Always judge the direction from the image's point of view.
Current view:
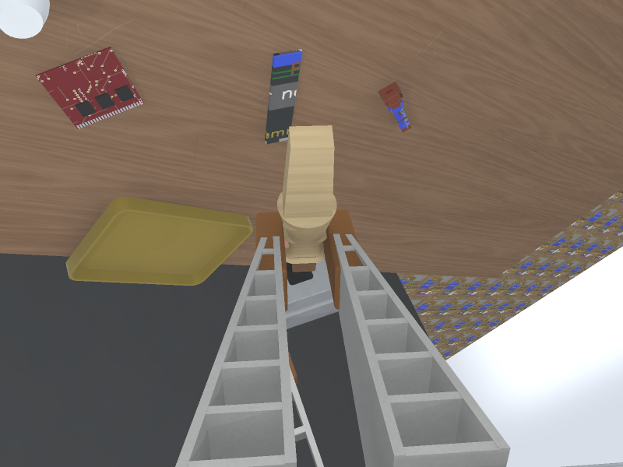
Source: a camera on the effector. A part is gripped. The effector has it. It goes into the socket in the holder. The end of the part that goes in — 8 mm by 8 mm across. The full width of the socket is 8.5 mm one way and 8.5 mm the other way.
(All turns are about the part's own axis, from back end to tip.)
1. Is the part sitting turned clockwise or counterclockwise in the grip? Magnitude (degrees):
0.0°
